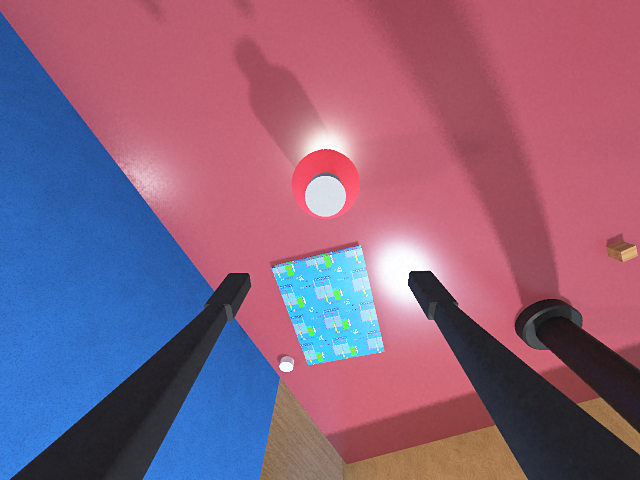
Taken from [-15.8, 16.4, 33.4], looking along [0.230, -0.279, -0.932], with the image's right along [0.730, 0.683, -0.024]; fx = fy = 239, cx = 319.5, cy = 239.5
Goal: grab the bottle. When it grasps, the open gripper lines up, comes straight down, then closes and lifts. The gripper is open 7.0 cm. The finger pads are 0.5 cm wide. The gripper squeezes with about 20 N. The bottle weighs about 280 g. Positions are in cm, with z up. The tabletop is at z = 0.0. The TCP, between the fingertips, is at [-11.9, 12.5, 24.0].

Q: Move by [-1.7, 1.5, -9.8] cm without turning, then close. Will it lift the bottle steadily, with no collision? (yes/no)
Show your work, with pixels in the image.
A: Open fingertips: [281, 191] and [369, 189]
Their height above the table: 14.2 cm
Way in: clear.
The fingers overlap it by 2.7 cm from their tips.
Width at the pads: 2.7 cm
Once gripped, the pads press on it head-on.
Weight: about 280 g
Center of mass: [325, 178], 0.1 cm horizontally from the middle of where it's gripped
The pads can hold that.
Answer: yes

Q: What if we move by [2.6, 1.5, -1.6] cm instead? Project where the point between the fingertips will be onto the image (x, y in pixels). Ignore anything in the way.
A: [385, 275]

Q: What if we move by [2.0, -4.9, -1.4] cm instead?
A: [295, 340]
